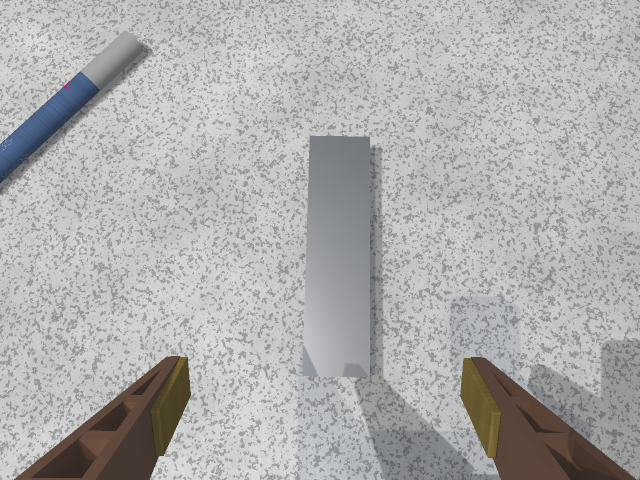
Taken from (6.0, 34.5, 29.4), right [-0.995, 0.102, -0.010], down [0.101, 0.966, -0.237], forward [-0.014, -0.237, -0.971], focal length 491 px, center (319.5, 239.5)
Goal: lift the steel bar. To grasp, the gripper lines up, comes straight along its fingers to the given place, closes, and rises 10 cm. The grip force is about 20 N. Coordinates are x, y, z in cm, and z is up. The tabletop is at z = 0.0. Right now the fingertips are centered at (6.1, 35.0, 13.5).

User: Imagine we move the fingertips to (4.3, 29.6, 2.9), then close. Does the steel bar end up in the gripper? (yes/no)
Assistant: no

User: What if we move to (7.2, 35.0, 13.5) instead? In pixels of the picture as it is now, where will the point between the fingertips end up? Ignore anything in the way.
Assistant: (288, 380)

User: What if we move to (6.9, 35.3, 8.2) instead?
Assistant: (306, 381)

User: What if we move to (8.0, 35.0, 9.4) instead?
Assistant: (276, 378)

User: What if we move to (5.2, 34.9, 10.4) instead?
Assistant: (347, 368)
